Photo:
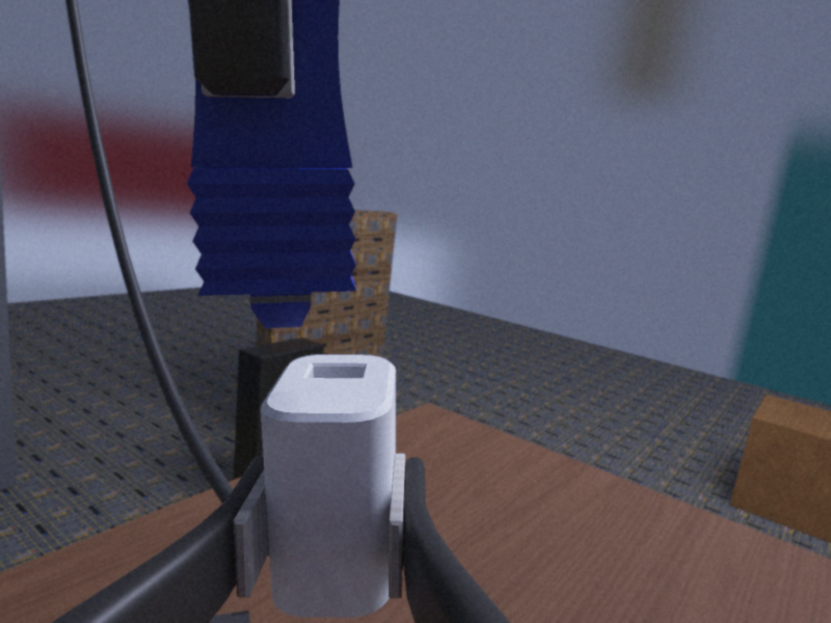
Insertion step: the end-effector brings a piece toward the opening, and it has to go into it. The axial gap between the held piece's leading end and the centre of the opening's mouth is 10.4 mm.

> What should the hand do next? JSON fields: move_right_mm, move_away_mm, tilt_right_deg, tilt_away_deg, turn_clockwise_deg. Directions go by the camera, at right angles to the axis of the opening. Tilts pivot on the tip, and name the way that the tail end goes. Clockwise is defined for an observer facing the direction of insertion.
{"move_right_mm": 8.8, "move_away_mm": 4.4, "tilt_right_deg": 0, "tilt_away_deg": 2, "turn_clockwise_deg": 10}
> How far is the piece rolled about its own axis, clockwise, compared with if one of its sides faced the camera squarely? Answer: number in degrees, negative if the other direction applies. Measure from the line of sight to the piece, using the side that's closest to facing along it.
3
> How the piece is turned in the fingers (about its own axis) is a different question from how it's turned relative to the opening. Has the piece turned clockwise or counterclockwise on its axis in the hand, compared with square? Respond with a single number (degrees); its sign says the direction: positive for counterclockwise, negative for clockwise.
10
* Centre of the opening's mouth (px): [336, 370]
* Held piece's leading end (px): [283, 323]
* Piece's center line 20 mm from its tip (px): [277, 204]
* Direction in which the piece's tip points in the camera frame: [-0.01, 0.96, 0.28]
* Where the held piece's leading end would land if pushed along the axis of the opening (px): [286, 381]
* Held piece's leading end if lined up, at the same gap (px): [334, 315]
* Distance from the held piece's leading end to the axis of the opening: 0.0099 m
